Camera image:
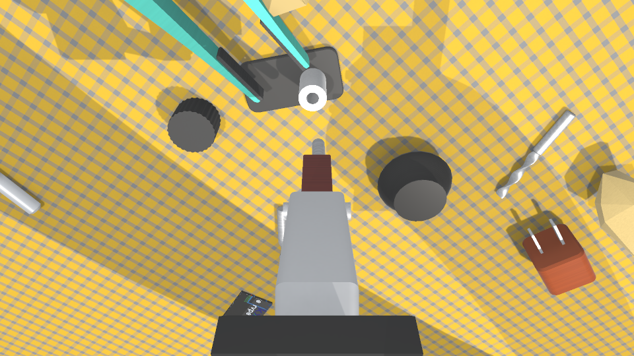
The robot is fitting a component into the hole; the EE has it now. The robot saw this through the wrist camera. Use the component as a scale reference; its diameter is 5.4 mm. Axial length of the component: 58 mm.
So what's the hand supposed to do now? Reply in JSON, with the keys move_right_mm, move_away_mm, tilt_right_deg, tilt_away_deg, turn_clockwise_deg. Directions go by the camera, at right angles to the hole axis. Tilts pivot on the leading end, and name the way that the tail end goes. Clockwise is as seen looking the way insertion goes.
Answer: {"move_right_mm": -2.7, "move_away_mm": -12.5, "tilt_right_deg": 0, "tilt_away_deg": 2, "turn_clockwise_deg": 0}
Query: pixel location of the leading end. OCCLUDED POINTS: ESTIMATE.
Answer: [318, 143]
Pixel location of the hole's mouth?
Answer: [312, 98]
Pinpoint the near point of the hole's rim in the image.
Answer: [312, 92]
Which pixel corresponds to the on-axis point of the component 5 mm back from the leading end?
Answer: [318, 149]
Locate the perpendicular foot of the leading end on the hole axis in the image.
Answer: [312, 117]
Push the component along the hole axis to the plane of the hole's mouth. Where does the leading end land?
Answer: [318, 123]
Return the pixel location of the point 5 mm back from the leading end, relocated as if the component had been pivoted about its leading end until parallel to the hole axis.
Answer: [318, 149]
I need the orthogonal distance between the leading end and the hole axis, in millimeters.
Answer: 12.7 mm
